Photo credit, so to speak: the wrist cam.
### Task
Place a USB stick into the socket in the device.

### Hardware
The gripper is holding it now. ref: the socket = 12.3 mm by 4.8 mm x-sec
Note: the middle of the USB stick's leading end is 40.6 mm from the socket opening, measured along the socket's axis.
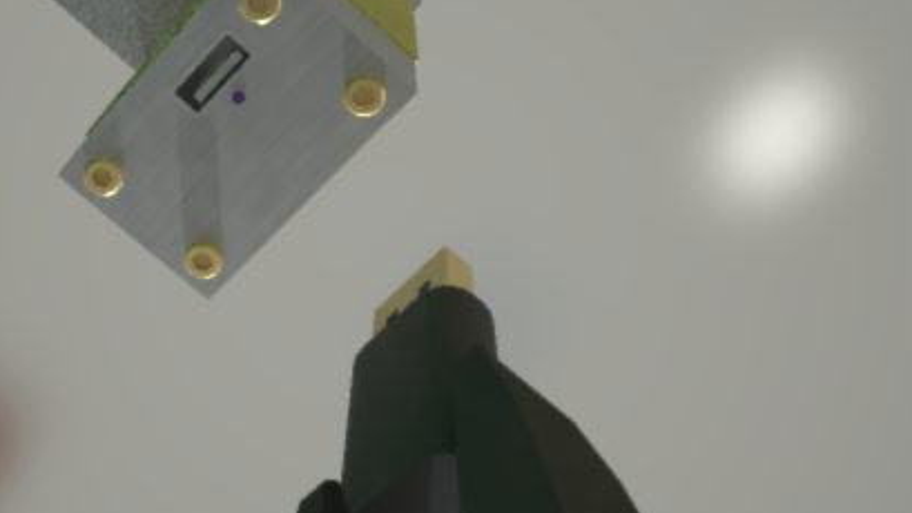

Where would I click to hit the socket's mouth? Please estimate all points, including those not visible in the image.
[212, 74]
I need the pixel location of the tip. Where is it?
[422, 289]
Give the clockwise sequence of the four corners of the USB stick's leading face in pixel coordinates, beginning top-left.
[373, 311], [445, 243], [473, 268], [401, 333]
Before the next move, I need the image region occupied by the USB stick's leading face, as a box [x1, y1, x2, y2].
[373, 243, 473, 333]
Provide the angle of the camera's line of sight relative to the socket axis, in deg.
18 degrees
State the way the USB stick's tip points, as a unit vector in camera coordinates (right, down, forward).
[0.03, -0.44, 0.90]
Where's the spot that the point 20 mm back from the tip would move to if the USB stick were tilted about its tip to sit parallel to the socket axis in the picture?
[428, 383]
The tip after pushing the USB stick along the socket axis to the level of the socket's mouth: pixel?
[414, 165]
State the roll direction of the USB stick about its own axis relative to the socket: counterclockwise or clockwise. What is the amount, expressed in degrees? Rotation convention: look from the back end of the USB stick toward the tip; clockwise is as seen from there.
Counterclockwise, 1 degree
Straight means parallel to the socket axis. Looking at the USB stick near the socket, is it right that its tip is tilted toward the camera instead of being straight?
Yes
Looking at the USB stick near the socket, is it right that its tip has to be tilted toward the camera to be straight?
No
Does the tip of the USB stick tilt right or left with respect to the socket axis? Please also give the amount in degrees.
Right, 1 degree
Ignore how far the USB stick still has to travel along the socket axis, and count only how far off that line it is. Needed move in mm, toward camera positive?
7.6 mm
